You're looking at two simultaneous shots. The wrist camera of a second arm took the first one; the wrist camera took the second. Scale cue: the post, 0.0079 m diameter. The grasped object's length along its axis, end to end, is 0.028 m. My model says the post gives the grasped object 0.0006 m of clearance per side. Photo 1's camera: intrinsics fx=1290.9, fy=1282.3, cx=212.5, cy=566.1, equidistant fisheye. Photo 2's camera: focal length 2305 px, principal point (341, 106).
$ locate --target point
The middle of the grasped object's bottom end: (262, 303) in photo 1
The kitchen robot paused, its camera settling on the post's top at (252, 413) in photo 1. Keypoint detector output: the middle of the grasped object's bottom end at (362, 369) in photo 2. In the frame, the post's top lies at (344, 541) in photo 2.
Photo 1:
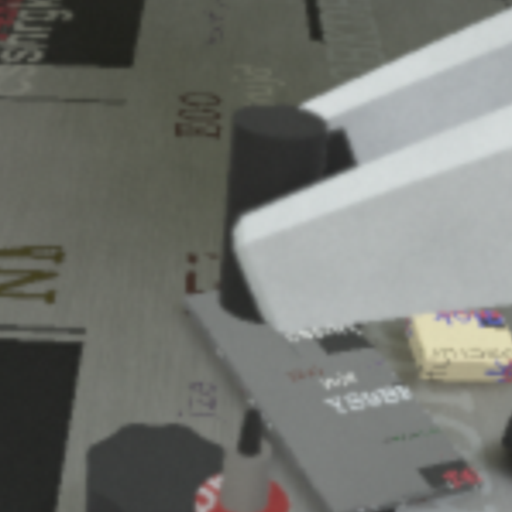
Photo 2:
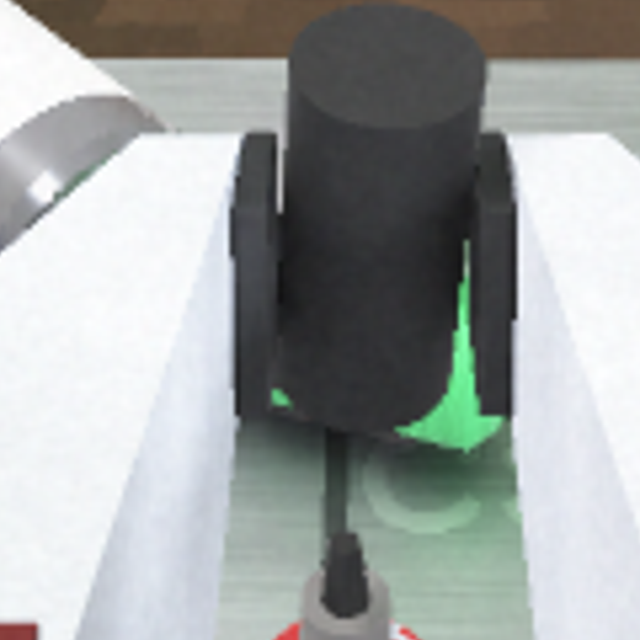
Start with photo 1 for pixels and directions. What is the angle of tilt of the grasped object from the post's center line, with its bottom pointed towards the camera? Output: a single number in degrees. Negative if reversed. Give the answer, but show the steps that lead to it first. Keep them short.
Bottom at (262, 303)
20 mm back along its center line: (275, 175)
If it were straight, that would be at (275, 179)
The difference has a component of 4.1 px farther from the camera
At about 3.31 px/mm, that's 4.1 / 3.31 = 1.2 mm
Its top leans asin(1.2 / 20) = 3° that way, so its bottom points closer to the camera
Answer: +3
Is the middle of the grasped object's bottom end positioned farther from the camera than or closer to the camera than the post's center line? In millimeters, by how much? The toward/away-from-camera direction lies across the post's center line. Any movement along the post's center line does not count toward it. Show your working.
Photo 1: bottom at (262, 303), post at (252, 413)
Photo 2: bottom at (362, 369), post at (344, 541)
Let g be the gap along the axis, d the offset away from photo 1's camera, and s the offset to the right in photo 1
s ≈ -0.3 mm
In photo 1 it looks 15.9 mm out along the axis: 0.79 g + 0.61 d = 15.9
In photo 2 it looks 1.5 mm across the axis (right is positive): 0.99 d - 0.11 s = 1.5
Solving: g = 19.0 mm, d = 1.5 mm
Answer: farther, 1.5 mm
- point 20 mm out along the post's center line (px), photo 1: (265, 302)
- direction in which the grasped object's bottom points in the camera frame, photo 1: [-0.06, 0.75, 0.65]
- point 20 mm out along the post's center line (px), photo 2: (342, 360)
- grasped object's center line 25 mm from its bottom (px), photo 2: (384, 101)
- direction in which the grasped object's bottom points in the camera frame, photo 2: [-0.05, 0.76, 0.64]
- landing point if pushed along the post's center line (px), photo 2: (364, 539)
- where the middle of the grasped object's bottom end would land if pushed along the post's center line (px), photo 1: (251, 407)
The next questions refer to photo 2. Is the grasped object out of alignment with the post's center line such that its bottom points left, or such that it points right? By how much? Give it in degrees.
left, 4 degrees
